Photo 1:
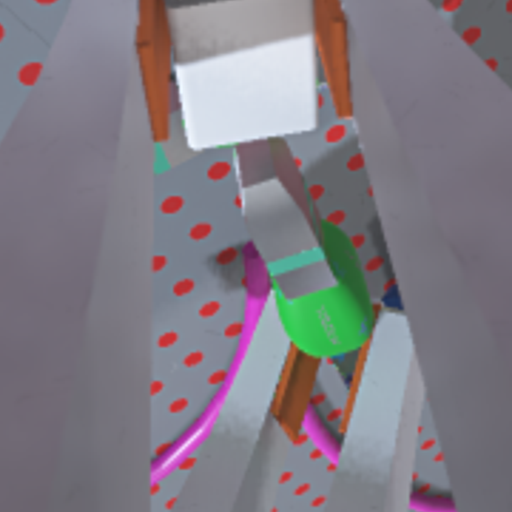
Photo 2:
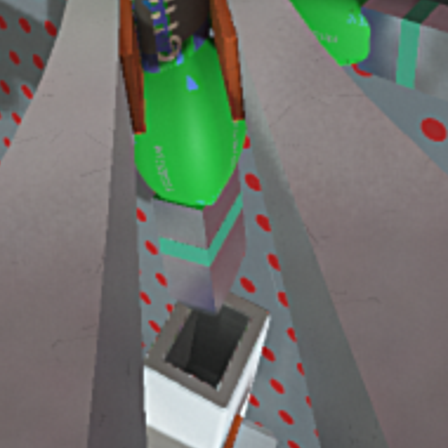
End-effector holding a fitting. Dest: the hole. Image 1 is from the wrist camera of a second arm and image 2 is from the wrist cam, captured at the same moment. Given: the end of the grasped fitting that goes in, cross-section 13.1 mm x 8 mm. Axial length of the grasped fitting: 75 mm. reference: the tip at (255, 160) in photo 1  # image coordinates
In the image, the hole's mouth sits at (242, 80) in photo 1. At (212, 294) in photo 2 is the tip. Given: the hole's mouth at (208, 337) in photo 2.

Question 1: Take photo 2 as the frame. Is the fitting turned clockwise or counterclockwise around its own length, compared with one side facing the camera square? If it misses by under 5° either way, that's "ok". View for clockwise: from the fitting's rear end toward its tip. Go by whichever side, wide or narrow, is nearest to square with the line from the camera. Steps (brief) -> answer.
Across its tip, its midline runs from (198, 290) to (225, 298)
Square to the camera, that would run from (197, 296) to (226, 292)
So it's rolled about 30° clockwise
Answer: Clockwise
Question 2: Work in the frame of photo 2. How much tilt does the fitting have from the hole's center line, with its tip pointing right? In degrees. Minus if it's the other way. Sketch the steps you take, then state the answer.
Tip at (212, 294)
50 mm back along its center line: (175, 27)
If it were straight, that would be at (259, 49)
The difference has a component of 88.4 px left
At about 7.58 px/mm, that's 88.4 / 7.58 = 11.7 mm
Its rear end leans asin(11.7 / 50) = 14° that way, so its tip points right
Answer: 14
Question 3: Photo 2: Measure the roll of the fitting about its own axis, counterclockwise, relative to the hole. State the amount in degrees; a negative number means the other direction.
1
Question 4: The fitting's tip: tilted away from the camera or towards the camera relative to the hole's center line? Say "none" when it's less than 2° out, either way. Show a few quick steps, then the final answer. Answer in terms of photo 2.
If it were straight, the fitting would be seen about 37° from end-on
It's seen about 42° from end-on
Its rear end leans 42 - 37 = 5° away from the camera, so its tip points towards the camera
Answer: Towards
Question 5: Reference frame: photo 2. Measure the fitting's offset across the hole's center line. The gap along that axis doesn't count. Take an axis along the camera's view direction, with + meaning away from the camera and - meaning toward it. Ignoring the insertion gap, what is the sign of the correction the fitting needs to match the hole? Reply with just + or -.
+
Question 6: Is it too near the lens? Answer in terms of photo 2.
Yes
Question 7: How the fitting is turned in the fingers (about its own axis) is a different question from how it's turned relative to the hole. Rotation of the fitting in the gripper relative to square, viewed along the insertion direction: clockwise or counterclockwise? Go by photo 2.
Clockwise
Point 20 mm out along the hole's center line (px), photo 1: (253, 179)
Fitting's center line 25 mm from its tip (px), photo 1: (304, 256)
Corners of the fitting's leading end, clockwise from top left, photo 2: (208, 272), (234, 280), (215, 317), (188, 308)
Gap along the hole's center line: 13.8 mm
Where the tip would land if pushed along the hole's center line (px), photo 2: (202, 344)
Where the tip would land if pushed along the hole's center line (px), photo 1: (247, 89)
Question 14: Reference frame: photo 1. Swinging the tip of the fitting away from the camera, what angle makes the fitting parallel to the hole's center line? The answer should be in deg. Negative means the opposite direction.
2
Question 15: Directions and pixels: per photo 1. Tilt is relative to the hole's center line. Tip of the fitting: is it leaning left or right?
Left.
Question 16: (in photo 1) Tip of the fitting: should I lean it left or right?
Right.
